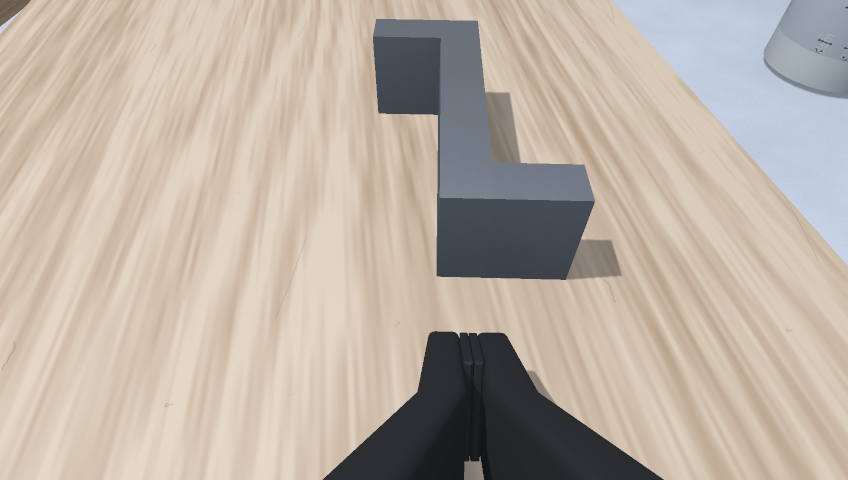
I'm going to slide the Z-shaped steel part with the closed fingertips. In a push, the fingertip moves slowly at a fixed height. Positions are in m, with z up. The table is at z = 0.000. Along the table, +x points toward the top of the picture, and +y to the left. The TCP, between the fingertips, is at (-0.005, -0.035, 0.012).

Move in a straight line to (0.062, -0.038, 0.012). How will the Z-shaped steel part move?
It slides along with almost no turn.
